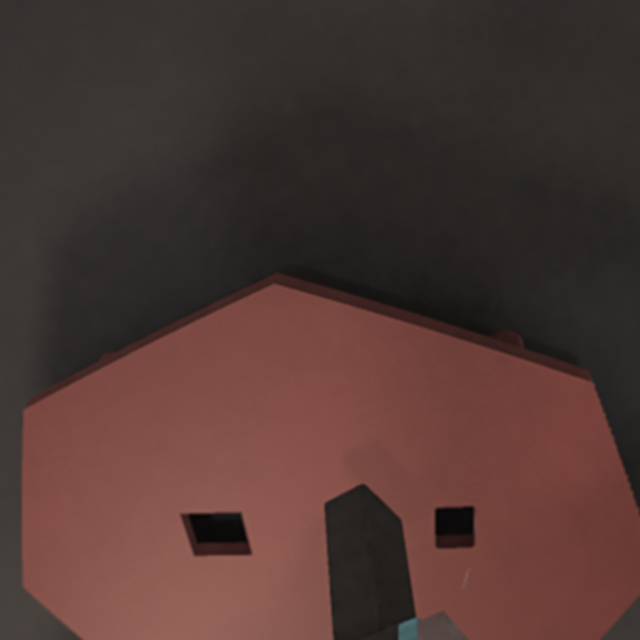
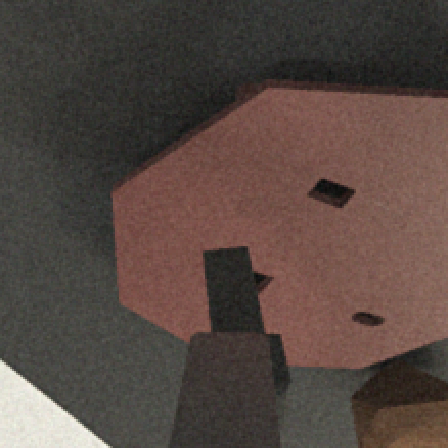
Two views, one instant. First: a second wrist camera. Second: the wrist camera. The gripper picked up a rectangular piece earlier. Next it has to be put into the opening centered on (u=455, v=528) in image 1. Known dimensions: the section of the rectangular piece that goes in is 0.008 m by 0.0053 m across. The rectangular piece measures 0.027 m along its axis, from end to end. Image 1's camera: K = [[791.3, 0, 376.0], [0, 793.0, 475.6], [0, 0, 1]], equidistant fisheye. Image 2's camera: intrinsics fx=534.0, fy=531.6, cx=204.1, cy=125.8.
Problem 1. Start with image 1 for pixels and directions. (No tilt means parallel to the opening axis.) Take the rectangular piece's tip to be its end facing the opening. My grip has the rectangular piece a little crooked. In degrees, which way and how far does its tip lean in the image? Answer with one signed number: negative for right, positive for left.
6.4°

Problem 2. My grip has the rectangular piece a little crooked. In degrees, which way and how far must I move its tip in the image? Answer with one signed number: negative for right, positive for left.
-6.4°

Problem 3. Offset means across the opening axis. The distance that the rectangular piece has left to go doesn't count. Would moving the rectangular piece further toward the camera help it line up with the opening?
No

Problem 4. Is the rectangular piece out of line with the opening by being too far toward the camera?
Yes

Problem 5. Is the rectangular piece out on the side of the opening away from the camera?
No

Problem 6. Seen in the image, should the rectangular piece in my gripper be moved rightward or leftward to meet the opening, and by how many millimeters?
Rightward, 10.9 mm

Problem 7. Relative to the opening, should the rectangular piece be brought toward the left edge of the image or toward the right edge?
It should be brought toward the right edge.

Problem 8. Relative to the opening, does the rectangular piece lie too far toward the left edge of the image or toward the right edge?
It lies too far toward the left edge.

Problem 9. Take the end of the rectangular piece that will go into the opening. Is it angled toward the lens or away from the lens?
Toward the lens

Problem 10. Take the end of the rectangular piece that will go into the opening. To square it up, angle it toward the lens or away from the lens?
Away from the lens

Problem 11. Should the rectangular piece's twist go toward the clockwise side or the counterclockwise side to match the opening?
clockwise

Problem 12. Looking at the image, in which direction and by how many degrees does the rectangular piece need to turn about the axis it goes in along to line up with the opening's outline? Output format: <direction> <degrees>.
clockwise 29.3
